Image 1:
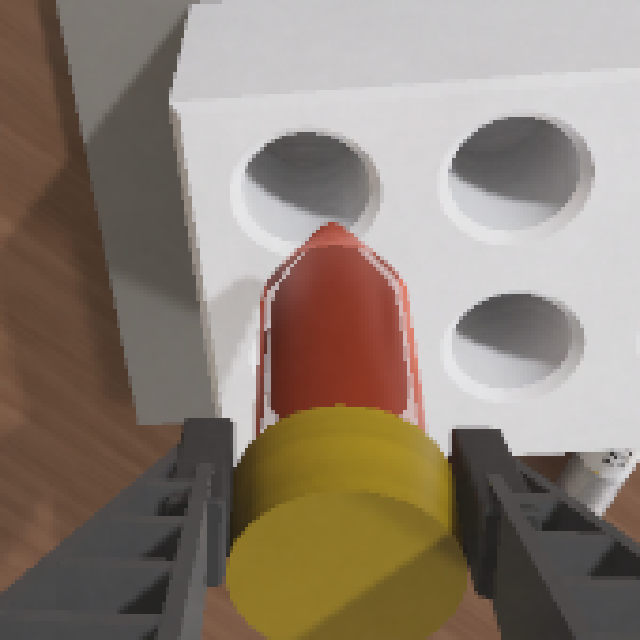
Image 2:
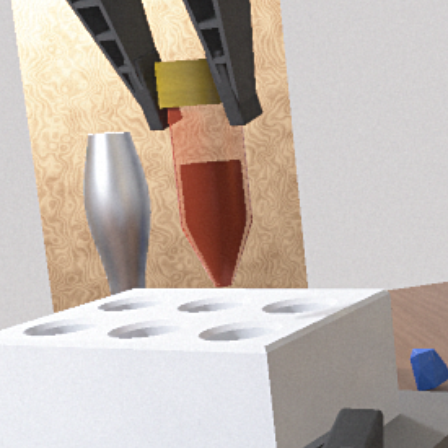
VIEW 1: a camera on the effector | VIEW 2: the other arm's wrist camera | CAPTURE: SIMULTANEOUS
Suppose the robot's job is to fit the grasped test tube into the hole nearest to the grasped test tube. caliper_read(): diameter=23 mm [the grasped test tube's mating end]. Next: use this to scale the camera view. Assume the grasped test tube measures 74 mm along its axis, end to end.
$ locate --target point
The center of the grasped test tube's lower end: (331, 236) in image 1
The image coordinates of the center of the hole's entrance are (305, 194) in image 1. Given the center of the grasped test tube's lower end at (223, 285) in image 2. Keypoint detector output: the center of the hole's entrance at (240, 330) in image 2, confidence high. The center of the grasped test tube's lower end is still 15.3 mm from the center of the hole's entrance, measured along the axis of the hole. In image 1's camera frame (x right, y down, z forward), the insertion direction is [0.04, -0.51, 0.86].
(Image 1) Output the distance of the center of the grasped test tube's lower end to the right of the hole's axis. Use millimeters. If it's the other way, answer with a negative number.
+4
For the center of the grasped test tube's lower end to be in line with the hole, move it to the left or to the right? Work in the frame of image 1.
Left
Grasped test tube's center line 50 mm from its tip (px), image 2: (207, 134)
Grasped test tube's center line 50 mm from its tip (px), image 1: (340, 438)
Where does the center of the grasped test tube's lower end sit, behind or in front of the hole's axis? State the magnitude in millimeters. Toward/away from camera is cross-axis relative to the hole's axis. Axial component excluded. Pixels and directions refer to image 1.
In front, 1 mm
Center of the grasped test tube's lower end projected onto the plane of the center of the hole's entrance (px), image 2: (228, 330)
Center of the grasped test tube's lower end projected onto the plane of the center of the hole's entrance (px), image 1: (329, 191)
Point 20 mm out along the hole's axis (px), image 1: (306, 255)
